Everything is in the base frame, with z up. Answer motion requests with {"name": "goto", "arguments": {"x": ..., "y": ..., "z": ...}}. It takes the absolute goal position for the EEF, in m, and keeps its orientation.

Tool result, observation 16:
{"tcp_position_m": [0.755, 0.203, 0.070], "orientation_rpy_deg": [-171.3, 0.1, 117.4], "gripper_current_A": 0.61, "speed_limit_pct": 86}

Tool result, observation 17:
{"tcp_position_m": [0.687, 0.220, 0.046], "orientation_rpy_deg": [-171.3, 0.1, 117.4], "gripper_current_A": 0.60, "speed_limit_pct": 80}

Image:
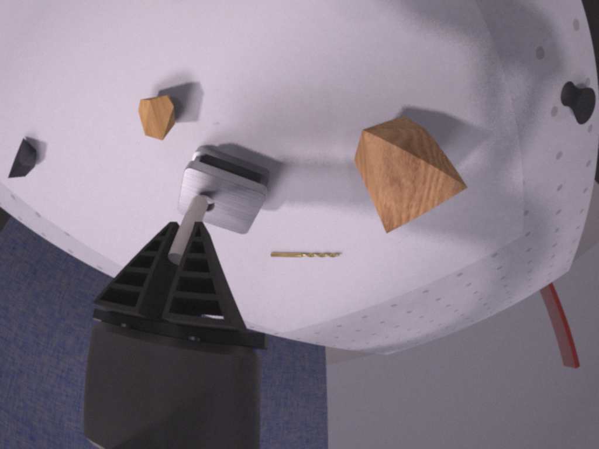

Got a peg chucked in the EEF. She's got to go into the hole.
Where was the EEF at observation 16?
[0.755, 0.203, 0.070]
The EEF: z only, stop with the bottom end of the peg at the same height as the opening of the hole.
{"name": "goto", "arguments": {"x": 0.687, "y": 0.220, "z": 0.042}}
